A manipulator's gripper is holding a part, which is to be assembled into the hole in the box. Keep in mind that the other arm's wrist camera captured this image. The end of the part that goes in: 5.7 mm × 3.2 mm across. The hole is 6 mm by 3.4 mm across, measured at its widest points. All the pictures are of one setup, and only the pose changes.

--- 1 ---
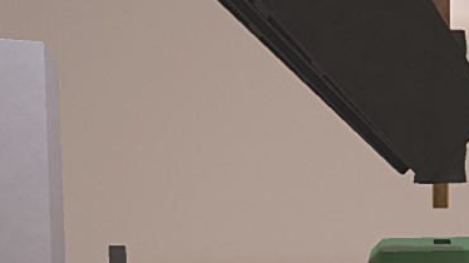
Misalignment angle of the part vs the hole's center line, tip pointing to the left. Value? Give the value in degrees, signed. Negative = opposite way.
0
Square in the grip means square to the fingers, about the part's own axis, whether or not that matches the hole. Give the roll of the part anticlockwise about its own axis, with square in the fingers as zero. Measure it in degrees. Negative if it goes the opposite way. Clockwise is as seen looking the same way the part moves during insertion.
-20
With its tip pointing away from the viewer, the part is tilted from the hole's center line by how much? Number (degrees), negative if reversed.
0
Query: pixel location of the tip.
(440, 206)
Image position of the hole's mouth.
(442, 241)

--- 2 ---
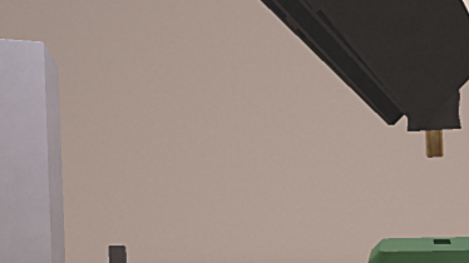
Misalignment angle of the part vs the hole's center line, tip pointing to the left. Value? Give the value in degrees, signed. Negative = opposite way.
-2
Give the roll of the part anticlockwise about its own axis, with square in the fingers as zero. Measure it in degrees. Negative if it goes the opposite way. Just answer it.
-17
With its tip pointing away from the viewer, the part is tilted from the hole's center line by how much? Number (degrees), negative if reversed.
0
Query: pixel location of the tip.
(434, 156)
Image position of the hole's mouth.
(442, 241)

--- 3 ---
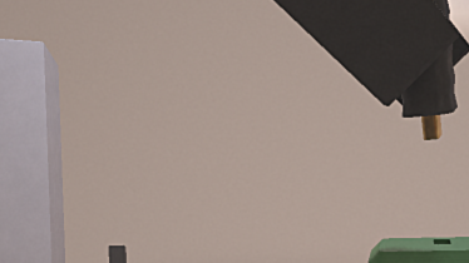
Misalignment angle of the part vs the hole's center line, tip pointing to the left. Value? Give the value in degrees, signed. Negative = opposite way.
-5
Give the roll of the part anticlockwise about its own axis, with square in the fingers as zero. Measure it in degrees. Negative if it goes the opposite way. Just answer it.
1
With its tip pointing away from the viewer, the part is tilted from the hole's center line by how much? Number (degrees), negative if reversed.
8
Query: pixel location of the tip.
(432, 137)
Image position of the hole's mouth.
(442, 241)

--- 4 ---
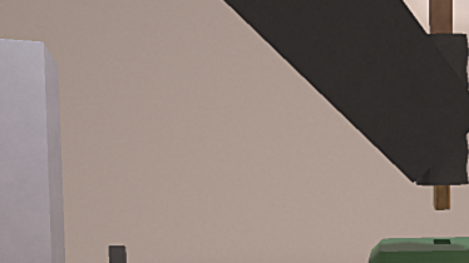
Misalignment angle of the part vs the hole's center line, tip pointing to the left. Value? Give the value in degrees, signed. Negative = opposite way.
0
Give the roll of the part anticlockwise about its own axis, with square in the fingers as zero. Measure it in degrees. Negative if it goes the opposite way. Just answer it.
0
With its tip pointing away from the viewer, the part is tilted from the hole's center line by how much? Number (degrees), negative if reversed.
0
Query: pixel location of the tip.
(441, 208)
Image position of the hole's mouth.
(442, 241)

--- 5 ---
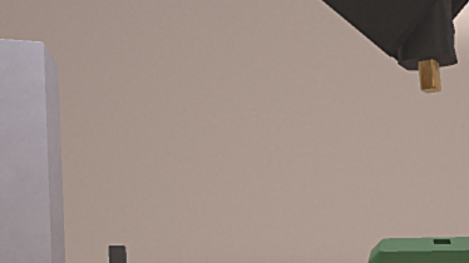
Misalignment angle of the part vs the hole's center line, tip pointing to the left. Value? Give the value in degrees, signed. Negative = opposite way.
-5
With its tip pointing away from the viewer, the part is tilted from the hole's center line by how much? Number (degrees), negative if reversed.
-6
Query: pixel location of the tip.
(431, 90)
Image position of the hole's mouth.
(442, 241)

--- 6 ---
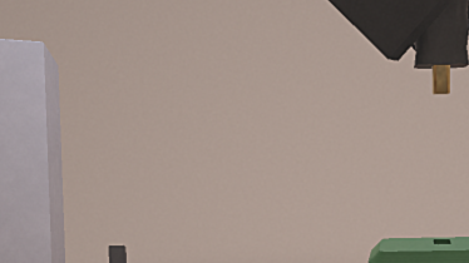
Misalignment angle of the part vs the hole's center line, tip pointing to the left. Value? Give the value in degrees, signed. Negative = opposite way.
0
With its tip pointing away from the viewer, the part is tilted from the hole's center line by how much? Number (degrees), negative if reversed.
0
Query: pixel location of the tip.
(441, 94)
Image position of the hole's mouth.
(442, 241)

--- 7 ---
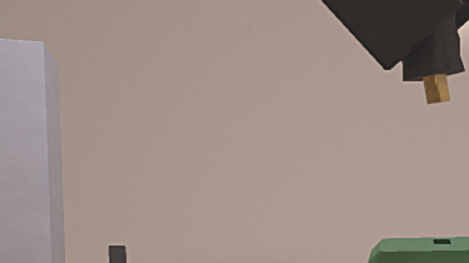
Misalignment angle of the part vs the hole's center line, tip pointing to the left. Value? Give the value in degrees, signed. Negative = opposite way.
-9
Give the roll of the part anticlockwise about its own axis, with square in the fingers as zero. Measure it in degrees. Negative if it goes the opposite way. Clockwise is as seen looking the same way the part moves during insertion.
-10
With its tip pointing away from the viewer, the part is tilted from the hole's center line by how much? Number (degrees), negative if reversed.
-1
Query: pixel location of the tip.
(438, 102)
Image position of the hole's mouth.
(442, 241)
